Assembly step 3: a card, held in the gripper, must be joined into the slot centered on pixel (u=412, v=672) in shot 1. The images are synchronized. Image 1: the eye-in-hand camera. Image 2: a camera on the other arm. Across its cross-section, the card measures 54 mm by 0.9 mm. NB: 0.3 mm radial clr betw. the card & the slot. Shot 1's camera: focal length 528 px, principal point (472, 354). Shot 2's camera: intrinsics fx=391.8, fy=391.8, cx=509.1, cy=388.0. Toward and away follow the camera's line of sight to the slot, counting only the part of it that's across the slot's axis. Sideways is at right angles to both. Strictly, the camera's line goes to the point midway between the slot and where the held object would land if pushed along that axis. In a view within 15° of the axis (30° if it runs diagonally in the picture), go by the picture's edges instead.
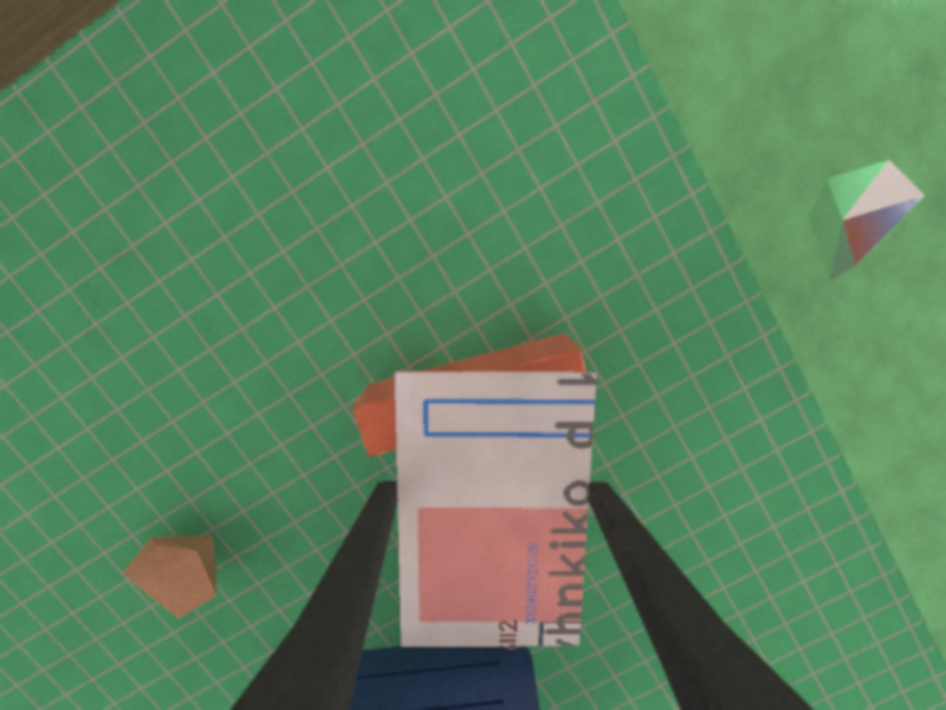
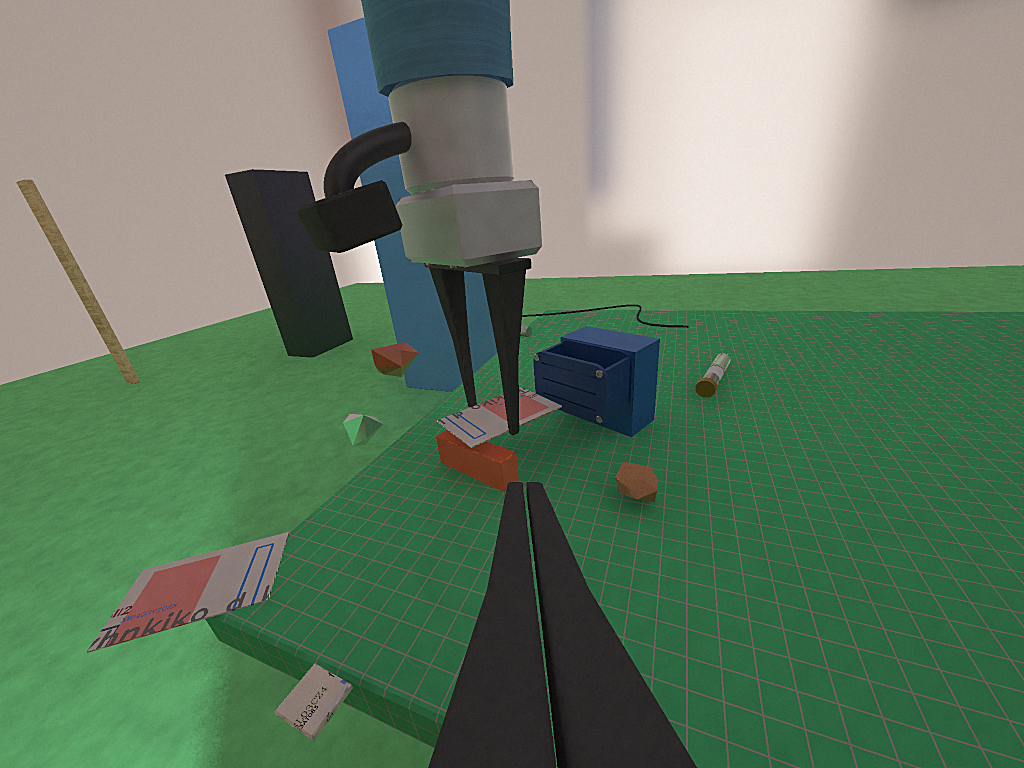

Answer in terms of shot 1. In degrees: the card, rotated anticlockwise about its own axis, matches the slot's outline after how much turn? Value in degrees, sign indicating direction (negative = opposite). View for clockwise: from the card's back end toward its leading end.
-1
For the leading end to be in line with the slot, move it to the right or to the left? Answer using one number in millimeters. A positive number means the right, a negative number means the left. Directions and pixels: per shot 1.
-24.6
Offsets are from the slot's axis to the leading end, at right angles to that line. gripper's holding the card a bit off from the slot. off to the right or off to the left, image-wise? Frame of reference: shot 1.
to the right
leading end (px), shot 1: (490, 645)
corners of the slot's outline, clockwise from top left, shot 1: (328, 679), (497, 661), (497, 664), (327, 683)
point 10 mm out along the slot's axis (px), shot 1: (407, 644)
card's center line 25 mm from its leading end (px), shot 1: (491, 572)
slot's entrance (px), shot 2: (568, 401)
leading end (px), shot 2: (540, 396)
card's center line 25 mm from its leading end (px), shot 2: (517, 406)
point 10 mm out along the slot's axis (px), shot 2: (560, 405)
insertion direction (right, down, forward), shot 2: [0.72, -0.35, 0.59]
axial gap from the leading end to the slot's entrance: 6.1 mm
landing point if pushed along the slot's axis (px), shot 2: (545, 393)
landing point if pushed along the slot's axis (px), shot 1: (492, 662)
